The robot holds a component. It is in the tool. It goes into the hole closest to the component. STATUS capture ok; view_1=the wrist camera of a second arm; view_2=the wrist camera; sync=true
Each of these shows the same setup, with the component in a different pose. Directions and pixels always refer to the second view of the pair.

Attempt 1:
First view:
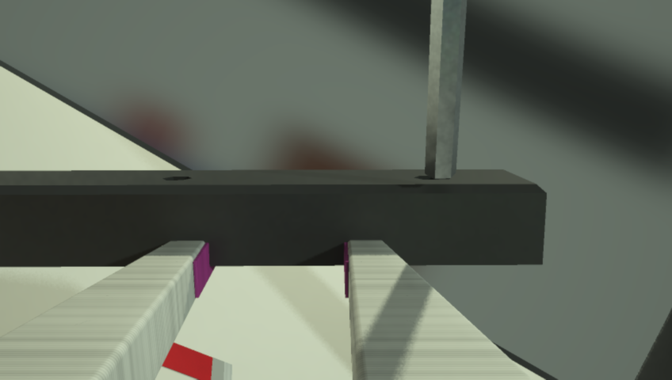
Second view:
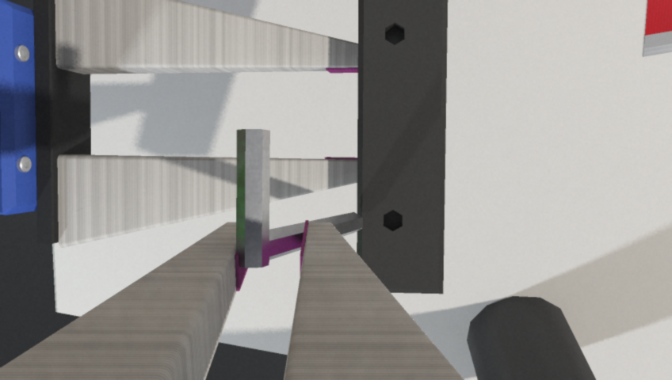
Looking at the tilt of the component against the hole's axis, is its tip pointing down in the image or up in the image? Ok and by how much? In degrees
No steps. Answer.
2° down

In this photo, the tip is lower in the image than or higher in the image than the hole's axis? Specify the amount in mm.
0 mm

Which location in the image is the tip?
(354, 222)

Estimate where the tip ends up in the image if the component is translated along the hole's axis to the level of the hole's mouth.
(354, 221)

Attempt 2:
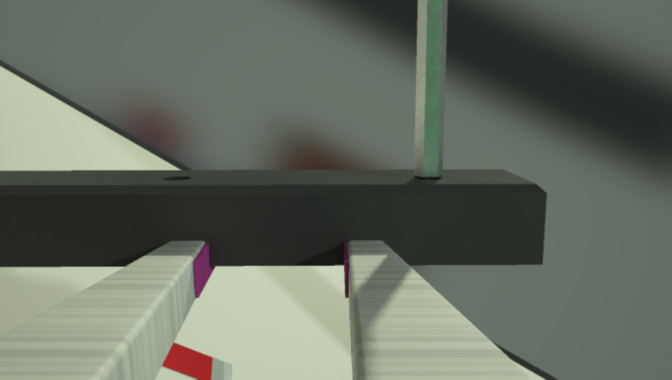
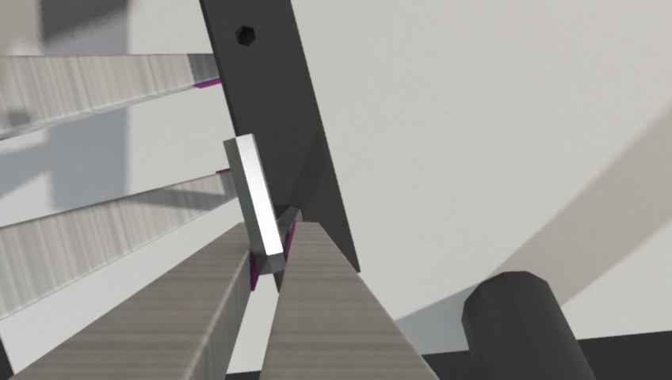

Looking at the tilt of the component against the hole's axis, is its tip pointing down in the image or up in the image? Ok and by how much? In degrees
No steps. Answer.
0°

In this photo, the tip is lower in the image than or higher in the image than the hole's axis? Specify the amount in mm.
0 mm

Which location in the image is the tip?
(293, 215)

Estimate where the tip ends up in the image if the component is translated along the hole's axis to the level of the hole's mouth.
(293, 215)
